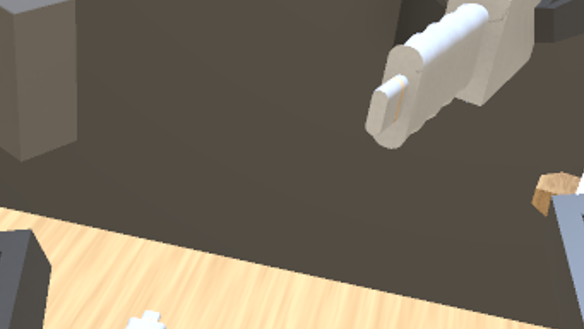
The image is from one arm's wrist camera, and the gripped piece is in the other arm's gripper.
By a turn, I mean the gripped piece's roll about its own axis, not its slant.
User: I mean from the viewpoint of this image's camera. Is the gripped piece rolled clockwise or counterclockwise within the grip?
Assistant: Clockwise
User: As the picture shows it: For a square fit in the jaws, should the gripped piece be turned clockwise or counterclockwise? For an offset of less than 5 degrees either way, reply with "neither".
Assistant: Counterclockwise
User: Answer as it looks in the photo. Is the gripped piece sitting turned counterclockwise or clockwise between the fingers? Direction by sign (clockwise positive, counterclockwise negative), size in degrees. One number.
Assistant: +17
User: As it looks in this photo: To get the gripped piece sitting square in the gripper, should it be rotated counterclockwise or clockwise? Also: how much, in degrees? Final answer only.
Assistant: Counterclockwise, 17 degrees
